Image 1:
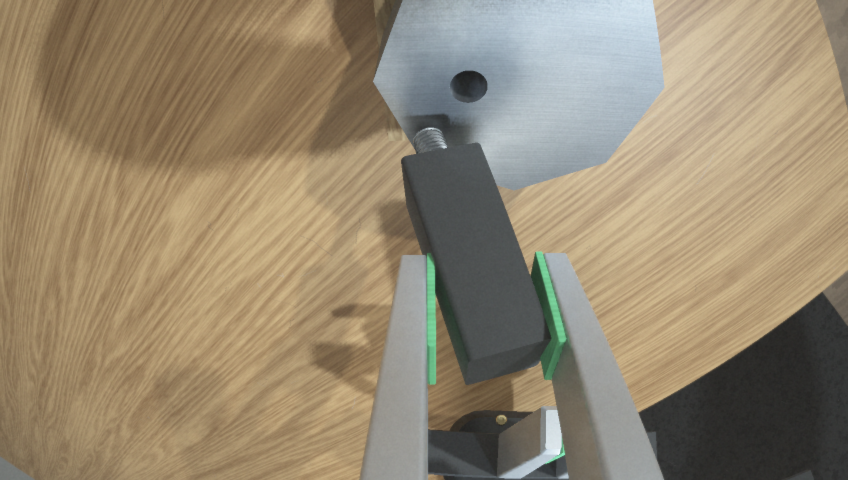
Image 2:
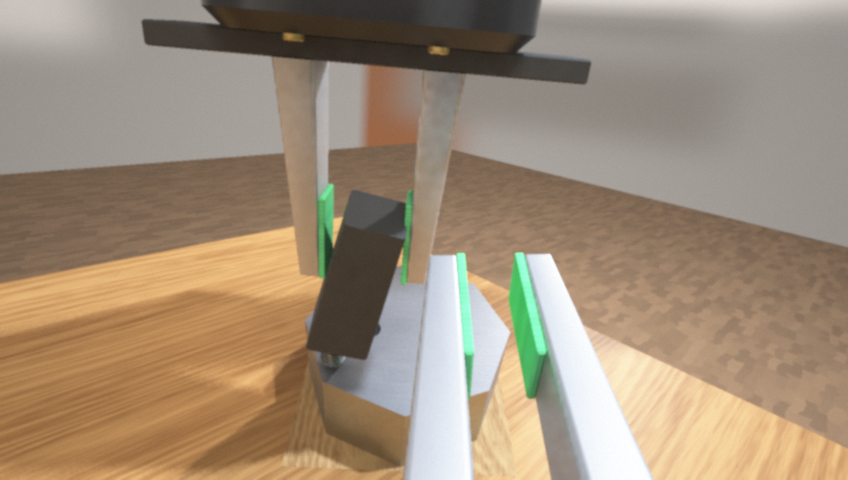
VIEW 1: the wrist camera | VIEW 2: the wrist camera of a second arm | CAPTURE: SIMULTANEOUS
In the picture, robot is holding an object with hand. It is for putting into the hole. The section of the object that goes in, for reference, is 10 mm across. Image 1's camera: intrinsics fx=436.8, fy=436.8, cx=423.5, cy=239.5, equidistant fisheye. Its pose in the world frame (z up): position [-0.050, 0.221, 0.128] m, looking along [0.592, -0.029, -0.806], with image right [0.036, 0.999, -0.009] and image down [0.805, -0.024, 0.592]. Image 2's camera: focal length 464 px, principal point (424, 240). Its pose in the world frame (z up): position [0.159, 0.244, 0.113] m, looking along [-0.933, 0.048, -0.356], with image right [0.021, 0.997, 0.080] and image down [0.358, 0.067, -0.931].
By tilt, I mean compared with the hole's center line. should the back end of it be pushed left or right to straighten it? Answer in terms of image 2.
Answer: left
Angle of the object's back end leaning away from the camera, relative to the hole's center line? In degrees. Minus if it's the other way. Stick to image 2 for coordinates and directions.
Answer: -7
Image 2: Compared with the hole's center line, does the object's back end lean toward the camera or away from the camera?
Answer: toward
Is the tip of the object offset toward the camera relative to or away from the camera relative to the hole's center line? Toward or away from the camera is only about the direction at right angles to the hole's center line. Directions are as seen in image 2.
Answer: toward
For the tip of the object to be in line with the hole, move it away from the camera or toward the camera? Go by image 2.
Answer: away
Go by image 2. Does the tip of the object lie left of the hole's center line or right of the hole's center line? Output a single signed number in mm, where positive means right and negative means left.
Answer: -14.6
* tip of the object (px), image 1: (428, 138)
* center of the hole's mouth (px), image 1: (468, 86)
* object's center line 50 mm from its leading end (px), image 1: (476, 273)
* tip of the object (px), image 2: (332, 357)
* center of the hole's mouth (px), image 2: (368, 328)
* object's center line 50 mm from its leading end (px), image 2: (360, 268)
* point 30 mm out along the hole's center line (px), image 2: (369, 274)
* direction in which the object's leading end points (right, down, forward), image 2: [-0.30, 0.73, 0.61]
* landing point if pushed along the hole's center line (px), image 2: (332, 359)
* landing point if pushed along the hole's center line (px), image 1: (428, 136)
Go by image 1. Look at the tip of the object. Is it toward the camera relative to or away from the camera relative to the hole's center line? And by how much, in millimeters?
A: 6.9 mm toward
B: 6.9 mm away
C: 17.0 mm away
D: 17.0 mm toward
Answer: C
